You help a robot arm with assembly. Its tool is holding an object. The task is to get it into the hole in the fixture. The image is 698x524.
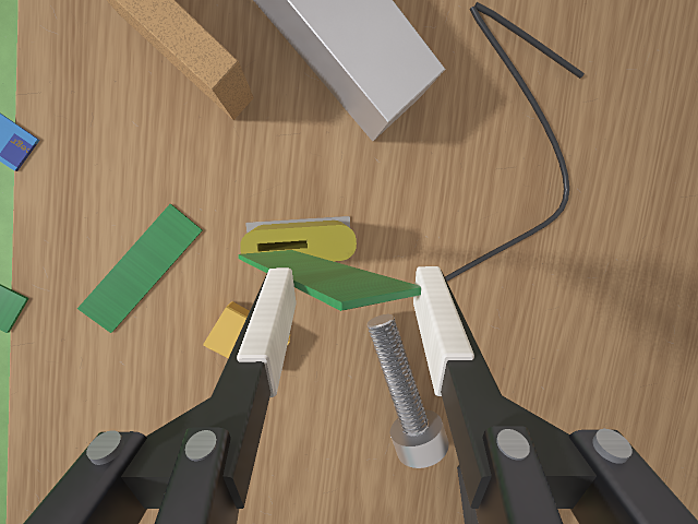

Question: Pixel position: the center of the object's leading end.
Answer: (266, 254)
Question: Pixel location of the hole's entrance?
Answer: (282, 246)
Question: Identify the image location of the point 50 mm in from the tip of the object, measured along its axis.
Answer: (312, 271)
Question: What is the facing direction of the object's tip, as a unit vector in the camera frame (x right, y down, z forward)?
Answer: [-0.53, -0.14, 0.84]
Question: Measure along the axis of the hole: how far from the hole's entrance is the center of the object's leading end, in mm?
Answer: Unclear when looking along the axis: roughly 32 to 53 mm. A look from the side would help.
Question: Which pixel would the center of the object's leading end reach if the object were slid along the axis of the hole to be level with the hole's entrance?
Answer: (272, 243)
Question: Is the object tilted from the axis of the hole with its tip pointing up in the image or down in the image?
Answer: down
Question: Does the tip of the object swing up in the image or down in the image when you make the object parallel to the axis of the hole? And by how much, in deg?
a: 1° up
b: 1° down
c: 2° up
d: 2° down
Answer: c
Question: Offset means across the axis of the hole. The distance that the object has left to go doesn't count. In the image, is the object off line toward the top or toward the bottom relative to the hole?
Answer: Toward the top
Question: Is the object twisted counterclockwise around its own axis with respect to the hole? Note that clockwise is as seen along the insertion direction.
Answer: no
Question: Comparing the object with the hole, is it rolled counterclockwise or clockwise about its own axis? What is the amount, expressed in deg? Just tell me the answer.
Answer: clockwise, 3°
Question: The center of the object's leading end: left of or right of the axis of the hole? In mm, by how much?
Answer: left, 5.6 mm
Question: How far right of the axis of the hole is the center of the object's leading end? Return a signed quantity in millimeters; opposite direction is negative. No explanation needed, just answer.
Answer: -5.6
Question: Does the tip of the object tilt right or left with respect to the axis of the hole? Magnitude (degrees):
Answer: left, 24°
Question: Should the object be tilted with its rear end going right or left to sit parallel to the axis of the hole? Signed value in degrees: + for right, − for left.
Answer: -24
